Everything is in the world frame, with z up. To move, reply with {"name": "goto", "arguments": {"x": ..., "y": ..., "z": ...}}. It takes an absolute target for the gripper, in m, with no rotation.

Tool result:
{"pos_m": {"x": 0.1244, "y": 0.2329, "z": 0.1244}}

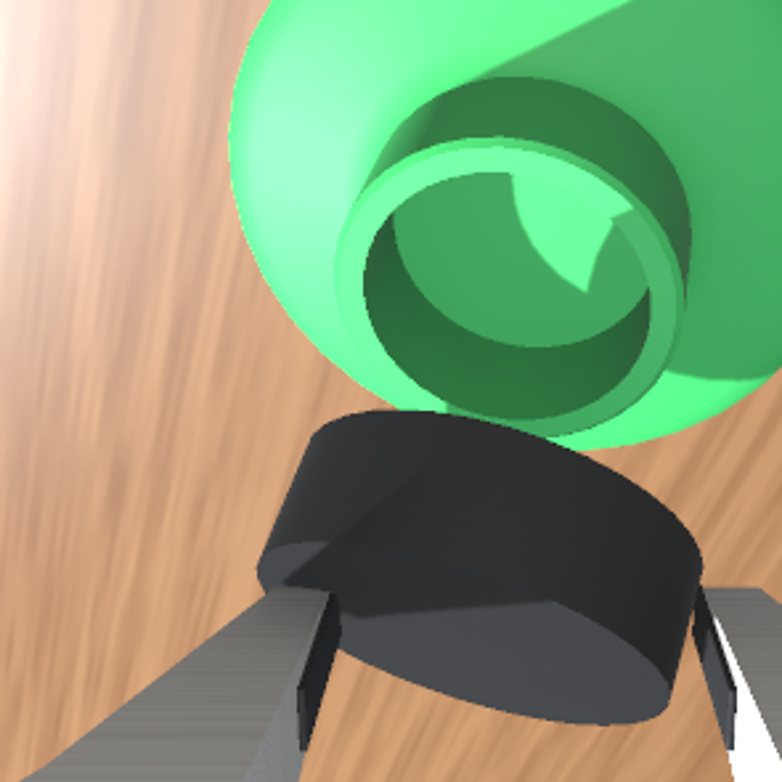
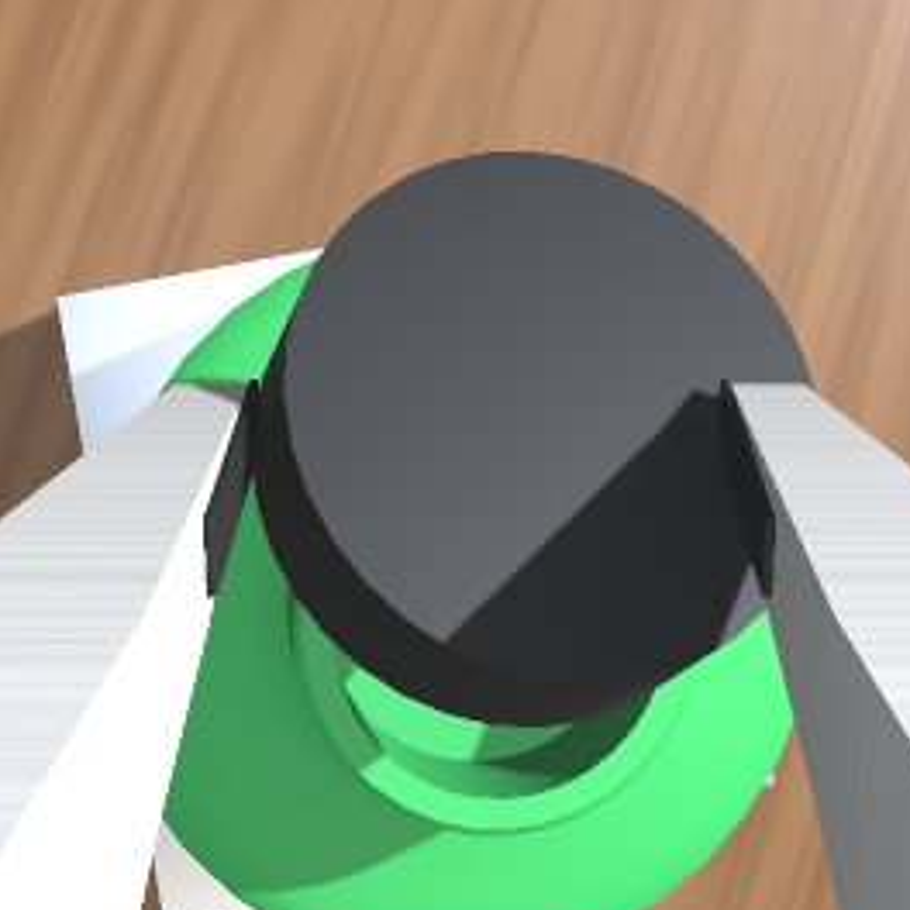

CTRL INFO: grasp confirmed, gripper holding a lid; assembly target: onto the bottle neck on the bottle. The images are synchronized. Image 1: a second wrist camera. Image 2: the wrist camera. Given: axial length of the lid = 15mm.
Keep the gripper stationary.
{"name": "goto", "arguments": {"x": 0.1244, "y": 0.2329, "z": 0.1244}}
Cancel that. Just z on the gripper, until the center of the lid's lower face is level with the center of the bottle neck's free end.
{"name": "goto", "arguments": {"x": 0.1244, "y": 0.2329, "z": 0.1063}}
